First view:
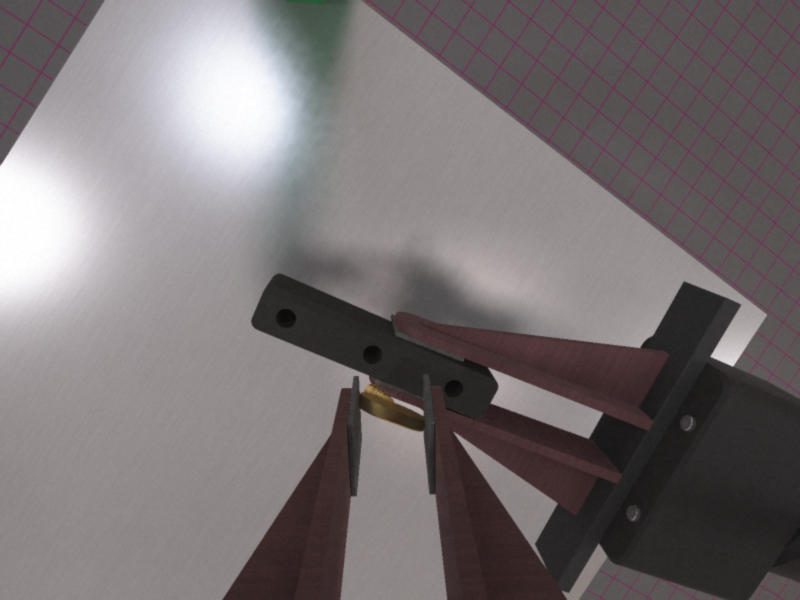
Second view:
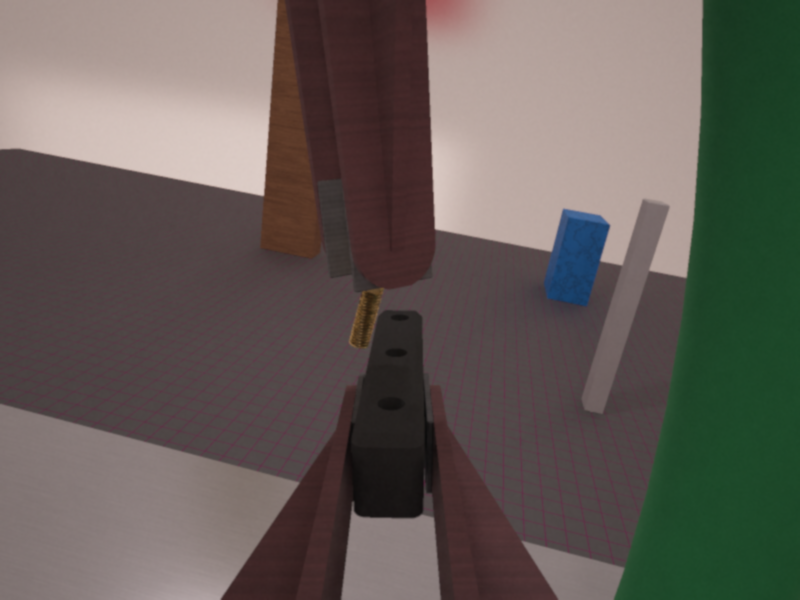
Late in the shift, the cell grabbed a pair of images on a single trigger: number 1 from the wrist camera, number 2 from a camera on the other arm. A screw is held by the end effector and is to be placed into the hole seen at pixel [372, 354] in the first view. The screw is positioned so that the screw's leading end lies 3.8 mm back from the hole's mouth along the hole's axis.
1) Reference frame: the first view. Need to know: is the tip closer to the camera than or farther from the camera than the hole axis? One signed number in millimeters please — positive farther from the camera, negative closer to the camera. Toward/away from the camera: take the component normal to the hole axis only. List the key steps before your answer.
The first view: tip at x=371, y=391, hole at x=372, y=354
The second view: tip at x=358, y=343, hole at x=396, y=352
Let g be the gap along the axis, d the offset away from the first view's camera, and s the offset to the right in the first view
s ≈ -1.0 mm
In the first view it looks 10.5 mm out along the axis: 0.36 g + 0.93 d + 0.01 s = 10.5
In the second view it looks 2.2 mm out along the axis: 0.92 g - 0.18 d - 0.35 s = 2.2
Solving: g = 3.9 mm, d = 9.8 mm
So: 9.8
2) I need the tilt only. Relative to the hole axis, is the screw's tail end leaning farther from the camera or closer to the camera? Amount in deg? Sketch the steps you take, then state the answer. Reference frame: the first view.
Tip at x=371, y=391
20 mm back along its center line: x=389, y=410
If it were straight, that would be at x=374, y=425
The difference has a component of 13.0 px closer to the camera
At about 3.65 px/mm, that's 13.0 / 3.65 = 3.6 mm
Its tail end leans asin(3.6 / 20) = 10° that way, so its tip points farther from the camera
So: 10° closer
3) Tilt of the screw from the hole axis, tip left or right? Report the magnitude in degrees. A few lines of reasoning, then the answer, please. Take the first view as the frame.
Tip at x=371, y=391
20 mm back along its center line: x=389, y=410
If it were straight, that would be at x=374, y=425
The difference has a component of 16.7 px right
At about 4.03 px/mm, that's 16.7 / 4.03 = 4.1 mm
Its tail end leans asin(4.1 / 20) = 12° that way, so its tip points left
So: 12° left
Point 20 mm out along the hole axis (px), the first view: x=375, y=383
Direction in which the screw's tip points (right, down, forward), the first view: [-0.27, -0.06, 0.96]
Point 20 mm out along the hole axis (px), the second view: x=396, y=276
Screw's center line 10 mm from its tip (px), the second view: x=368, y=307
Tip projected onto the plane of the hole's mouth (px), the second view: x=359, y=358
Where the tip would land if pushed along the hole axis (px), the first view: x=371, y=386
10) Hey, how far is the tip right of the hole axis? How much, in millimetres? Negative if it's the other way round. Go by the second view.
-9.3
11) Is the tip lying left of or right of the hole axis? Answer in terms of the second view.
Left
